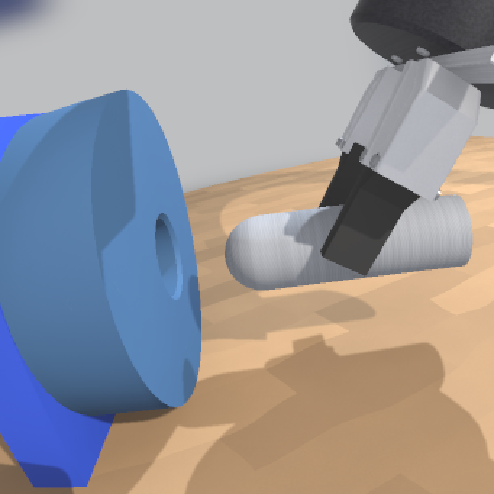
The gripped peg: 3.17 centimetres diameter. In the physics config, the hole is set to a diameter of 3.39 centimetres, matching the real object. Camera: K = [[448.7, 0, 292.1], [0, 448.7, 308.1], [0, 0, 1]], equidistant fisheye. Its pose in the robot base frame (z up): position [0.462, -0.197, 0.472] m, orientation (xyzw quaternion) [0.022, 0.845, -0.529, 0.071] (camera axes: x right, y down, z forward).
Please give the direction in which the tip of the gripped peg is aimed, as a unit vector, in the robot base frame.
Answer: [1.00, 0.08, 0.02]

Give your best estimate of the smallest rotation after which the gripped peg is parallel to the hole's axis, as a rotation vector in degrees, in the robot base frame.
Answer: [0, 1, 1]

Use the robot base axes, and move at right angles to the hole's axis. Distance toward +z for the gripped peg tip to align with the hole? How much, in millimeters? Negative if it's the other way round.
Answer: 5.0

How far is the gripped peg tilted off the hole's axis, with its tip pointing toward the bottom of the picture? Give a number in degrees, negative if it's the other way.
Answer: -1

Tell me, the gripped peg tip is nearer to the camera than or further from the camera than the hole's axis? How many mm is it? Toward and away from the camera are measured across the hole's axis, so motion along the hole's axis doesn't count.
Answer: Can't tell exactly from this view: probably between 3.0 mm nearer and 7.0 mm further. I'd look again from closer, or from another side.

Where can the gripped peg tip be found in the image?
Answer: (226, 258)

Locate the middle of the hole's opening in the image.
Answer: (169, 256)

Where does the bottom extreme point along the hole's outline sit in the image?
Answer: (176, 295)

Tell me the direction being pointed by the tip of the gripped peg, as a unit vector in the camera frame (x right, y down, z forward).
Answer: [-0.99, 0.13, 0.02]

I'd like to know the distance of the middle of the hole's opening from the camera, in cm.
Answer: 19.4 cm

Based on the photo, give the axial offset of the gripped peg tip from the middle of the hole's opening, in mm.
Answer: 23.8

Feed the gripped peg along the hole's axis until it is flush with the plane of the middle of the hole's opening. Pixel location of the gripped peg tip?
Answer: (172, 267)
